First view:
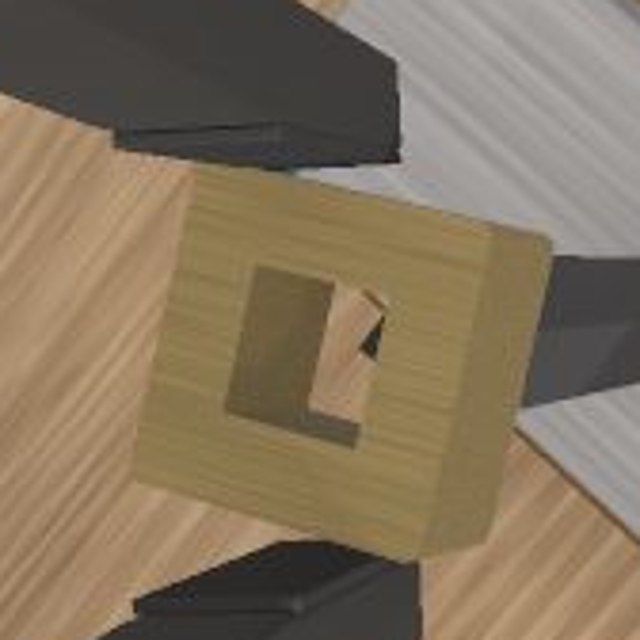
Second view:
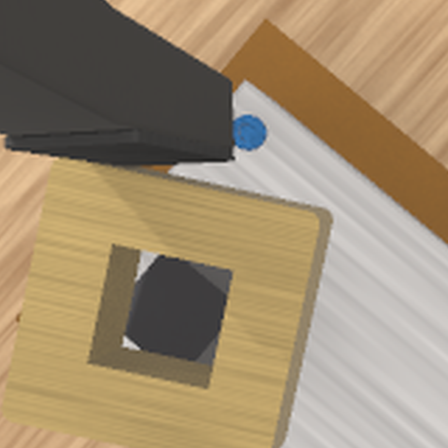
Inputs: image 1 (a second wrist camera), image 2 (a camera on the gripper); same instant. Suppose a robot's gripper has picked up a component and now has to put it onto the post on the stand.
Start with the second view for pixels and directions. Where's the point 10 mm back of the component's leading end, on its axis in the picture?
(163, 315)
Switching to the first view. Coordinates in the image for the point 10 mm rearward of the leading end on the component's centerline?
(314, 355)
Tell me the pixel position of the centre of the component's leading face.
(383, 356)
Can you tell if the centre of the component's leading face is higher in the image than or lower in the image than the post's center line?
lower
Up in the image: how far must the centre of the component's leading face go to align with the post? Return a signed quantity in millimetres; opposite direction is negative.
1
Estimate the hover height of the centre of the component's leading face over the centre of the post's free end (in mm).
4 mm
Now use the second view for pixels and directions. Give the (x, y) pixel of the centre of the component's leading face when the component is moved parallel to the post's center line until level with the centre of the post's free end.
(197, 302)
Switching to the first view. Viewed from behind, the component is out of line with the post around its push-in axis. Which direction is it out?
Counterclockwise
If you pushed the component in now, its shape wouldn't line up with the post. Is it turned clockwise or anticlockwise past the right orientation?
It's turned anticlockwise past it.
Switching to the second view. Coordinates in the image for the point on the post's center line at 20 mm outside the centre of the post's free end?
(113, 324)
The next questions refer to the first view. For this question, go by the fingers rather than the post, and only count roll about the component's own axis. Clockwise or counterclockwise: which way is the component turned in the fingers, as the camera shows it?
clockwise
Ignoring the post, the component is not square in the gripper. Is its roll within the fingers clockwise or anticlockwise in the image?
Clockwise
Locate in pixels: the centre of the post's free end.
(436, 340)
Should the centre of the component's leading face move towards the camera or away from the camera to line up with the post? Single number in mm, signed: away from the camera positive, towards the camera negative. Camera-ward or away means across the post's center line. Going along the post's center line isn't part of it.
-3
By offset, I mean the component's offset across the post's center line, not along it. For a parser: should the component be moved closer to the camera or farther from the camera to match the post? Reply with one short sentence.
It should be moved closer to the camera.
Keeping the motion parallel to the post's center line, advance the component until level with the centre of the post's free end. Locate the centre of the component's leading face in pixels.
(407, 353)
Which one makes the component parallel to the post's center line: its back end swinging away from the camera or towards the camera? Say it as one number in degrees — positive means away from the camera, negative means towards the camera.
0
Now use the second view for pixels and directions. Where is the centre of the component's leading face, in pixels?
(188, 304)
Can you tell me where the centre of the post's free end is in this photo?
(172, 313)
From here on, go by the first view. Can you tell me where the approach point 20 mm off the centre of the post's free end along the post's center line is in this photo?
(302, 354)
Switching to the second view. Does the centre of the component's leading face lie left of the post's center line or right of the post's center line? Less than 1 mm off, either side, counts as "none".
right
